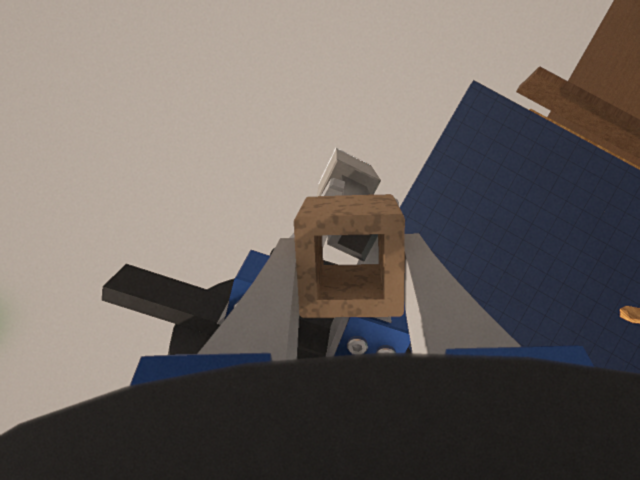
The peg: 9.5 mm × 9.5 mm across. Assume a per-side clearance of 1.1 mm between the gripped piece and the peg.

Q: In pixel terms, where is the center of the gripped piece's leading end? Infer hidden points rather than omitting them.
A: (350, 238)

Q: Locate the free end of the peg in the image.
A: (355, 237)

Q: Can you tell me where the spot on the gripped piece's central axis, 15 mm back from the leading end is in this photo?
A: (349, 260)

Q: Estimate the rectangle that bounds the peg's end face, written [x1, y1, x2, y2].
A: [337, 219, 373, 254]

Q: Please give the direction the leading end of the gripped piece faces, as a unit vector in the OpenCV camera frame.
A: [0.06, -0.28, 0.96]

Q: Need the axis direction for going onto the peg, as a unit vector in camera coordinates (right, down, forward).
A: [0.03, -0.28, 0.96]

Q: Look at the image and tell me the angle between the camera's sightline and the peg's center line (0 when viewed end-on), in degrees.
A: 16°

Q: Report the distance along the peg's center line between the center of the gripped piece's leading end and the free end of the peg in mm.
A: 4.6 mm

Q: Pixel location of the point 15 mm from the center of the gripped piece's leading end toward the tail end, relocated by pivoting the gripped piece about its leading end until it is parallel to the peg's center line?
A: (353, 261)

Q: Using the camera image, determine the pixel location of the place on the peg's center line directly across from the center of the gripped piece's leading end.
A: (356, 243)

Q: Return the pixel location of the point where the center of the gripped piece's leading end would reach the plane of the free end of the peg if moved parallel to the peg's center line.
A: (349, 232)

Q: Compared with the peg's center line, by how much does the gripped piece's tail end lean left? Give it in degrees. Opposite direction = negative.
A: 2

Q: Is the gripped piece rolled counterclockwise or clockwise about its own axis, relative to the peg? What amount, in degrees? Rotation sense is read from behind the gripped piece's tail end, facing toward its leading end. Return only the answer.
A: Counterclockwise, 28°

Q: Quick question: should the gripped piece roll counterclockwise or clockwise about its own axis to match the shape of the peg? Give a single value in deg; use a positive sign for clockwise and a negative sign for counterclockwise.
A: 28

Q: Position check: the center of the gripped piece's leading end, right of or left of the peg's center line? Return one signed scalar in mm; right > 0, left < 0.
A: -1.1

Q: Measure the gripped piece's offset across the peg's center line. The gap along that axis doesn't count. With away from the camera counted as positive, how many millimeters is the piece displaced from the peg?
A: -1.4 mm

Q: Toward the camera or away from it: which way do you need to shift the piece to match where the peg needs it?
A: Away

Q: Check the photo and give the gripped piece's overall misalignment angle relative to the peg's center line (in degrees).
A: 2°
